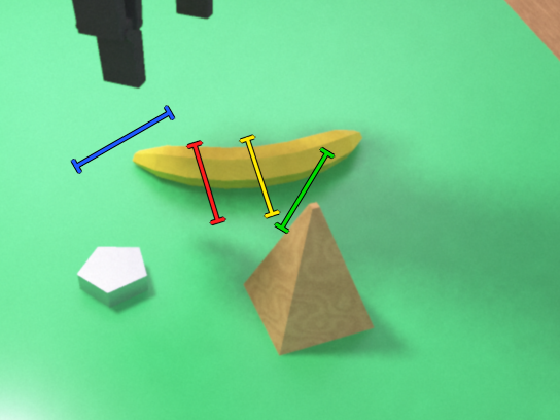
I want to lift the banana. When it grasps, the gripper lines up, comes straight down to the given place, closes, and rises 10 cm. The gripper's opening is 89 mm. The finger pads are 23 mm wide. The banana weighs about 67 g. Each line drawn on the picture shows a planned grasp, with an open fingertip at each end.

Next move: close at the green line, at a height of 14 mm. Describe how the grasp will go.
A finger hits the banana on the way in.
